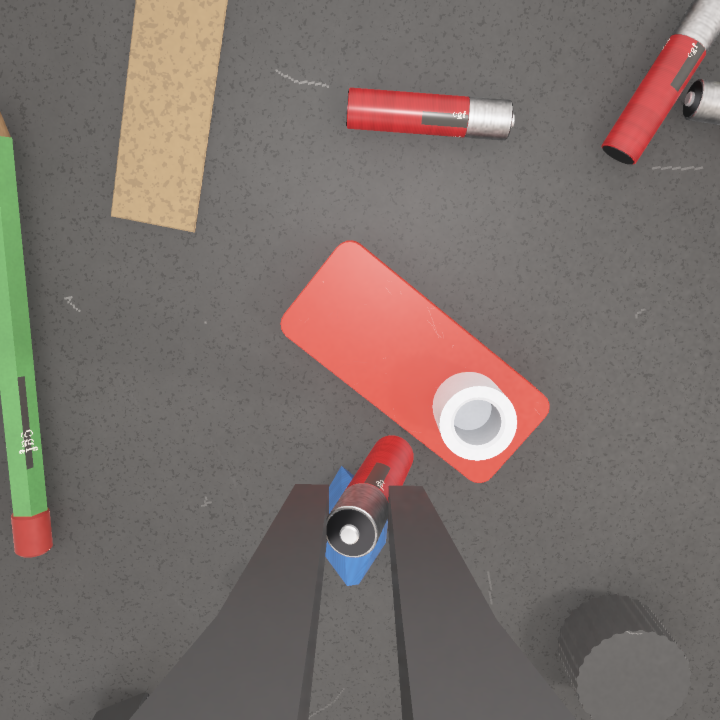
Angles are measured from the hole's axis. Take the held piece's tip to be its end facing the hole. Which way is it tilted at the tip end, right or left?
right

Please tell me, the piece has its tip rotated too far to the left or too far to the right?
Too far to the right.

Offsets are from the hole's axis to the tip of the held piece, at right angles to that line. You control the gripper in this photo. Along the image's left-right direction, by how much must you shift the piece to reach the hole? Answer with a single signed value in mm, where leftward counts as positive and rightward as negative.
-23 mm
